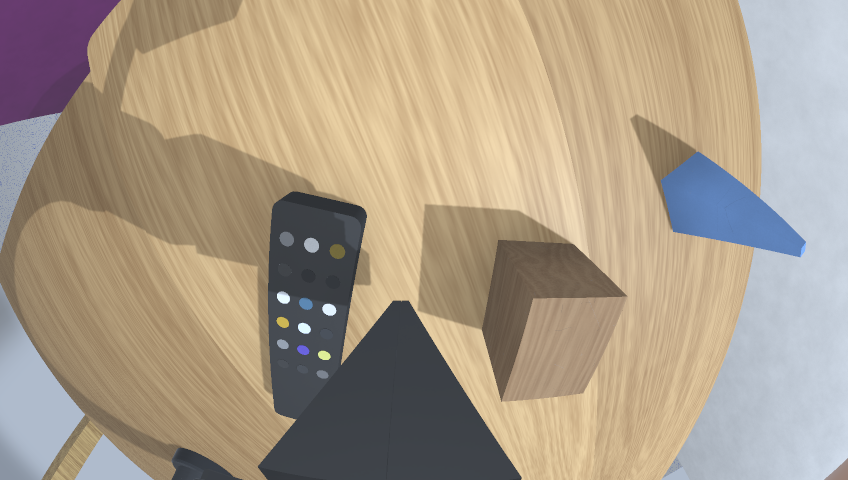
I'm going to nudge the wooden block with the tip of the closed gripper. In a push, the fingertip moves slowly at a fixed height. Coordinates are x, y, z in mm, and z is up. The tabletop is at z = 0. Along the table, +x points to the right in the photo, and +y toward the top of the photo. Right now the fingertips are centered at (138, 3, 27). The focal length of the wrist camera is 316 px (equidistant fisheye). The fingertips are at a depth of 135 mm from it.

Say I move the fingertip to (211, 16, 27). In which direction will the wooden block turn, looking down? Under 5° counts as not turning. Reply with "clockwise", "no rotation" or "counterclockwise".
clockwise
